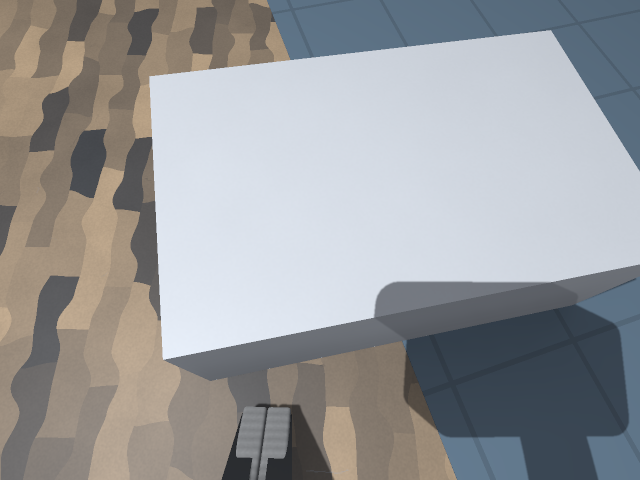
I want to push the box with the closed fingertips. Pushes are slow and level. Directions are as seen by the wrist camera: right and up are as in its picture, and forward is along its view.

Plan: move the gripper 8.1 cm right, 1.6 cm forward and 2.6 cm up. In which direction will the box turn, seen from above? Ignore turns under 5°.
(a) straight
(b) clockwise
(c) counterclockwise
a
